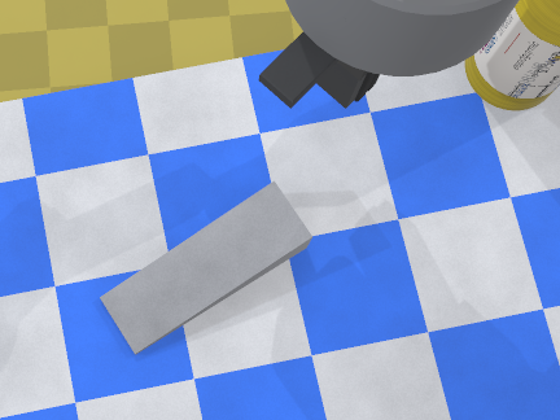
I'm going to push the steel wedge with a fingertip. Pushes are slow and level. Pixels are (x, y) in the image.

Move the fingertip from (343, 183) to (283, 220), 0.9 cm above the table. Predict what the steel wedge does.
It slides along with almost no turn.
